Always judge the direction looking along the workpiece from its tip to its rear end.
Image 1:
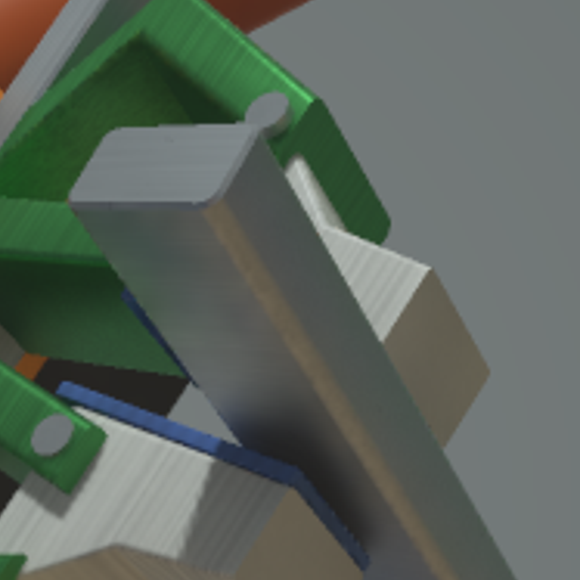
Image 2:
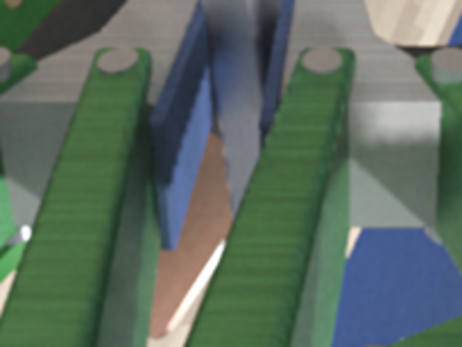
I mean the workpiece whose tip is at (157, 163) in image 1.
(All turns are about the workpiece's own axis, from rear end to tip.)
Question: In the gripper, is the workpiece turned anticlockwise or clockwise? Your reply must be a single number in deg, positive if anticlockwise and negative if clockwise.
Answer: 9.4
